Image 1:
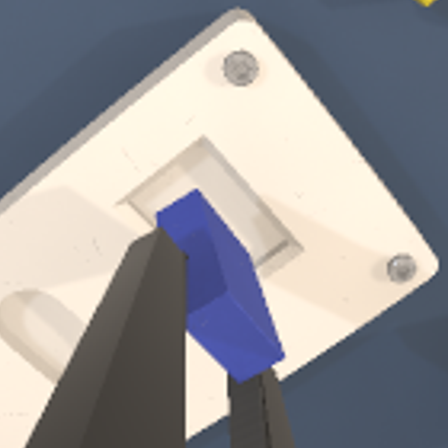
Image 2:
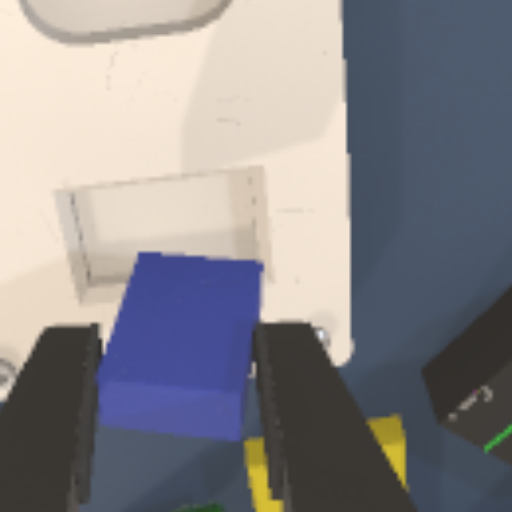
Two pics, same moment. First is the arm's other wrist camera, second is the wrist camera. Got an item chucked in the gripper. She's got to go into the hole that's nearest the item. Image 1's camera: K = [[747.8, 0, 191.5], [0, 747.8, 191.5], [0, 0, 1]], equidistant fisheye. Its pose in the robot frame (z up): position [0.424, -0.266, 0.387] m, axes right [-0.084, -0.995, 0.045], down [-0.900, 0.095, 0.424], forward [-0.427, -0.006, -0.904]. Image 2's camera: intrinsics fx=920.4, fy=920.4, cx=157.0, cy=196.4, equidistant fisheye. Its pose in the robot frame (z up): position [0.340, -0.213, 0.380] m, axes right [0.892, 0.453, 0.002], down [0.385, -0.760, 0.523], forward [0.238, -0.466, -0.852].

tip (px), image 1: (203,233)
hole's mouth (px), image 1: (211,229)
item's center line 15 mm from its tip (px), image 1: (223,304)
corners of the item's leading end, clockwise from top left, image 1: (154,212), (196,186), (248,252), (209,275)
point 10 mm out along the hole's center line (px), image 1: (215,262)
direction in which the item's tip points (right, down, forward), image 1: [-0.16, -0.55, 0.82]
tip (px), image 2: (200,279)
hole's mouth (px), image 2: (167,238)
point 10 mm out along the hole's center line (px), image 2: (168,288)
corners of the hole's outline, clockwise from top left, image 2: (68,199), (251,177), (260,276), (89,294)
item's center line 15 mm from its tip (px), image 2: (179,365)
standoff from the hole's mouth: 8 mm
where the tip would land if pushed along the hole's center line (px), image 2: (198,241)
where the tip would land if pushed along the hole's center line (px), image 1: (200,208)

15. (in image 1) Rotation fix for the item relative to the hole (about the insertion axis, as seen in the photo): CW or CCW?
CCW

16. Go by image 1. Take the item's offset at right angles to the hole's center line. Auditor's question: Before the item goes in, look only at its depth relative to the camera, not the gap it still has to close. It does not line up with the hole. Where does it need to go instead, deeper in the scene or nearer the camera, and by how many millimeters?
Deeper in the scene, 4 mm

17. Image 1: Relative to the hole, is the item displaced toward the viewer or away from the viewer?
Toward the viewer

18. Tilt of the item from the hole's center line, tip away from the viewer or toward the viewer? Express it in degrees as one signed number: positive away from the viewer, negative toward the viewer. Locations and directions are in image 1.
-9

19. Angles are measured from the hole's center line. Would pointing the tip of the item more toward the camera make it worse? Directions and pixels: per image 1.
Yes

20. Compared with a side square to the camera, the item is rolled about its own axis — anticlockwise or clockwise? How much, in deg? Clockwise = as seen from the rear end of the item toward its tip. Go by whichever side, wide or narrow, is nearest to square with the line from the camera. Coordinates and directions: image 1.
anticlockwise, 19 degrees

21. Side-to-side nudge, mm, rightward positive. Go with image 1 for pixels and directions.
1 mm

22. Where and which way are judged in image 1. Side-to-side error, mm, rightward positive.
-1 mm

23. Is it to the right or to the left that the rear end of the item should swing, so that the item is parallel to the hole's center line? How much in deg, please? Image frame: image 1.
left, 5 degrees

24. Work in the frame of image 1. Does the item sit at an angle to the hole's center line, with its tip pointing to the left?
yes
